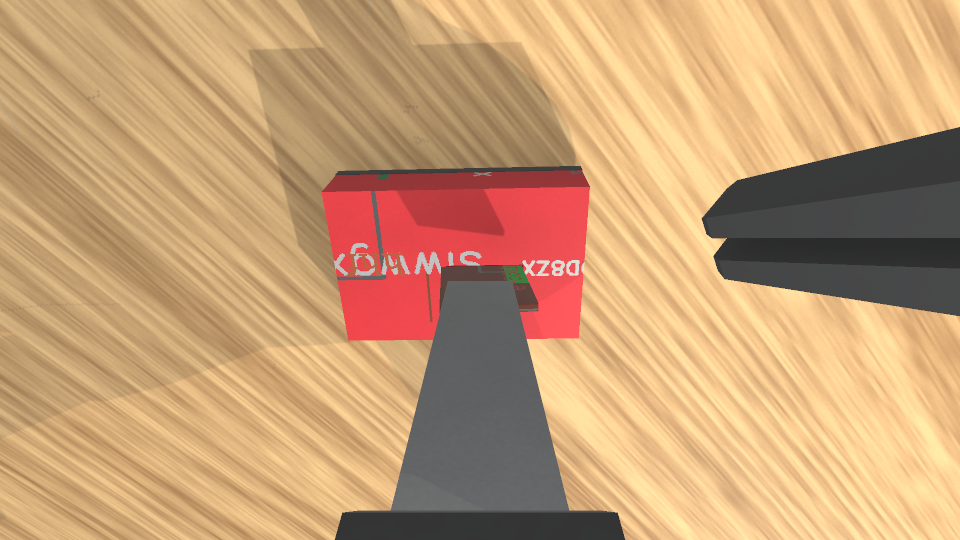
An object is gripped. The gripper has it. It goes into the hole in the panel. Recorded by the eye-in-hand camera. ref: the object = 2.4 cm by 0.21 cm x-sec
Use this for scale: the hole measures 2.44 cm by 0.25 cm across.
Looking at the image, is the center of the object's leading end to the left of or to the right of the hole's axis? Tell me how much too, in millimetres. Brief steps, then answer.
Leading end at (481, 269), hole at (484, 268)
Gap along the axis ≈ 6.4 mm
Pushed straight in, it lands at (481, 259)
Its miss has a component of 2.9 px to the left
Scale that way ≈ 3.21 px/mm
Offset = 2.9 / 3.21 = 0.9 mm
=> left, 0.9 mm

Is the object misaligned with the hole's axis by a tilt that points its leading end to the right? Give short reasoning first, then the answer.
Leading end at (481, 269)
10 mm back along its center line: (483, 279)
If it were straight, that would be at (480, 285)
The difference has a component of 2.6 px to the right
At about 3.54 px/mm, that's 2.6 / 3.54 = 0.7 mm
Its tail end leans asin(0.7 / 10) = 4° that way, so its leading end points to the left
=> no

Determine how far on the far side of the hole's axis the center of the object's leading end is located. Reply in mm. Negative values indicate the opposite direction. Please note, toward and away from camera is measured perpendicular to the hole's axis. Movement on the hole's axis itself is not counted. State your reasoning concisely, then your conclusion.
Leading end at (481, 269), hole at (484, 268)
Gap along the axis ≈ 6.4 mm
Pushed straight in, it lands at (481, 259)
Its miss has a component of 9.1 px nearer to the camera
Scale that way ≈ 2.84 px/mm
Offset = 9.1 / 2.84 = 3.2 mm
=> -3.2

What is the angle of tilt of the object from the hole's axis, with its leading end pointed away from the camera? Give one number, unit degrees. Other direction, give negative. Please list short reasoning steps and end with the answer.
Leading end at (481, 269)
10 mm back along its center line: (483, 279)
If it were straight, that would be at (480, 285)
The difference has a component of 5.7 px nearer to the camera
At about 3.08 px/mm, that's 5.7 / 3.08 = 1.9 mm
Its tail end leans asin(1.9 / 10) = 11° that way, so its leading end points further from the camera
=> 11
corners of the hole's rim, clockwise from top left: (445, 265), (523, 264), (523, 271), (445, 272)
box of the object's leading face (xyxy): [441, 265, 521, 273]
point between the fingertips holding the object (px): (479, 293)
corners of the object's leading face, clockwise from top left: (441, 266), (521, 265), (521, 271), (441, 273)
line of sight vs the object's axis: 18 degrees
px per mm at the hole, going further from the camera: 2.8
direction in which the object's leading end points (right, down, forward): [-0.06, -0.30, 0.95]
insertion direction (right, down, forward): [0.02, -0.47, 0.88]
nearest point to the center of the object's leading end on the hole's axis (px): (484, 278)
